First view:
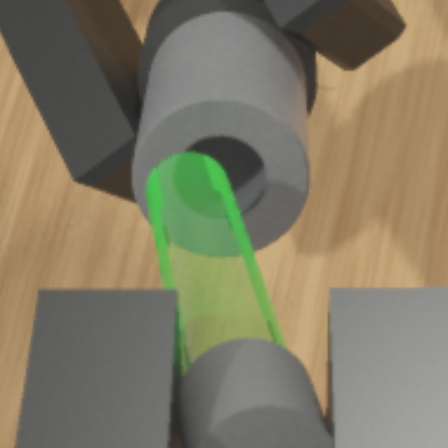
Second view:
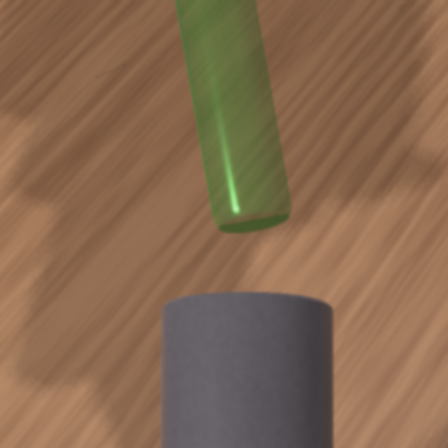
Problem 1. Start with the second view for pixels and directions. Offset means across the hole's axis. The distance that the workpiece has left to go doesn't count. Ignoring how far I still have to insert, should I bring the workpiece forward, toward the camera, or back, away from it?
I should bring it back.
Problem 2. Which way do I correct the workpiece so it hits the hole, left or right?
left
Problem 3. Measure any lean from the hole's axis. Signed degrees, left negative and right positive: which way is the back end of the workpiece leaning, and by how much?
-10°
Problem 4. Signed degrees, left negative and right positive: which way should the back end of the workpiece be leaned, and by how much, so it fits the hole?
+10°
